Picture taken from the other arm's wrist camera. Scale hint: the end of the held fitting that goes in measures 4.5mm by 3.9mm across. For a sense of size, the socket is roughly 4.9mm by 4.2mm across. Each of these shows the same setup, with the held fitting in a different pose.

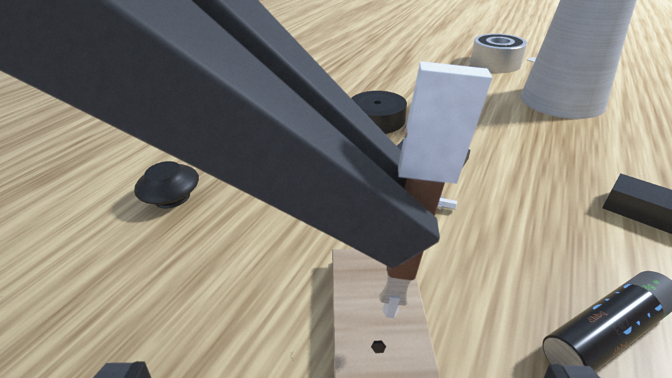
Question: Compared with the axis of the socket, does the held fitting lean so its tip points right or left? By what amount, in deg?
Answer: 6° left
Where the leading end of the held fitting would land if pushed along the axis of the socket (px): (387, 340)

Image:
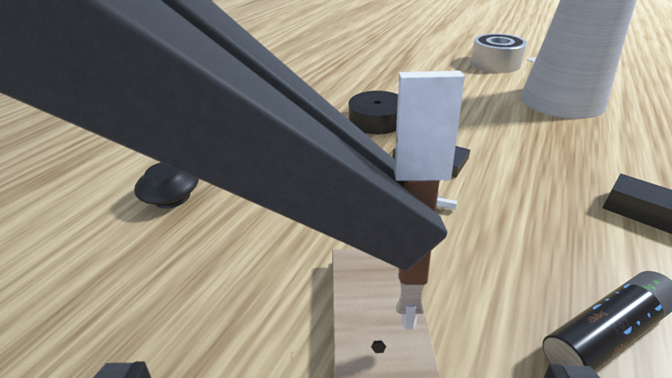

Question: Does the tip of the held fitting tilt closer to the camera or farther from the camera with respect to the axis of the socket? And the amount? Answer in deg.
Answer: 7° closer

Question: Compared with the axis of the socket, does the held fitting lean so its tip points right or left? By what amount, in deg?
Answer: 2° right
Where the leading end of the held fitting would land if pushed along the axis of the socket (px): (405, 344)

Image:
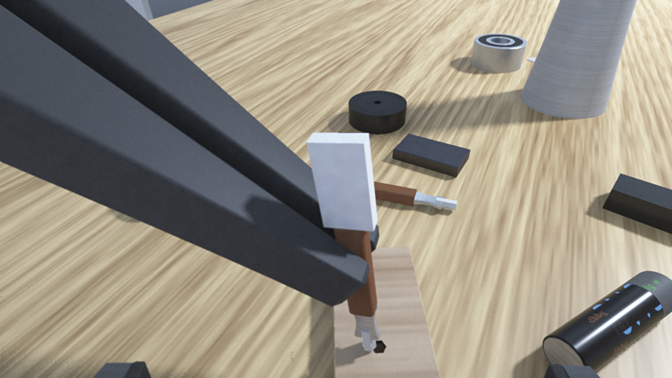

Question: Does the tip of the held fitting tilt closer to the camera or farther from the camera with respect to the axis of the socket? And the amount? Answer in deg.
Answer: 2° closer

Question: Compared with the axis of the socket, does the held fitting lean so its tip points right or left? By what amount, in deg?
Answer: 6° right
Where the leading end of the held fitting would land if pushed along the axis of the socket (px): (369, 346)

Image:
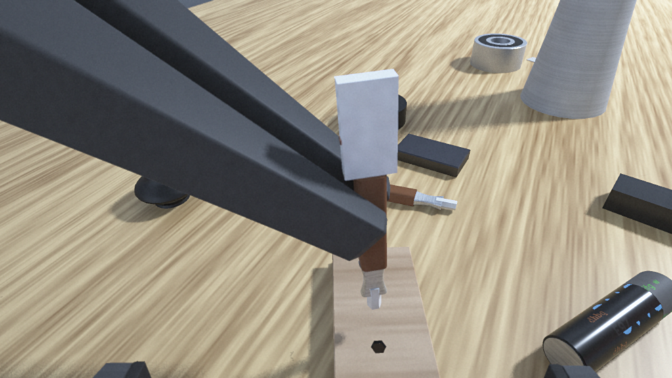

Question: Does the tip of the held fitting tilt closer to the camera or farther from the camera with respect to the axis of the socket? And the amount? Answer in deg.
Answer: 1° closer

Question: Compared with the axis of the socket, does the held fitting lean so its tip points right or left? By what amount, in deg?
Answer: 3° right
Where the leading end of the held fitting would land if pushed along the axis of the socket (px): (373, 323)
